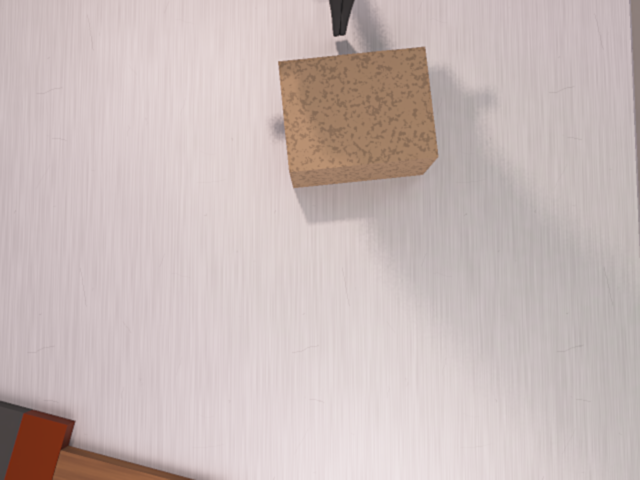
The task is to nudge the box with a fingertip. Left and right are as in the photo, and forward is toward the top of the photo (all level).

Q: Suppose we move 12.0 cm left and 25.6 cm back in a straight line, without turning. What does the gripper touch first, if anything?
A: The box
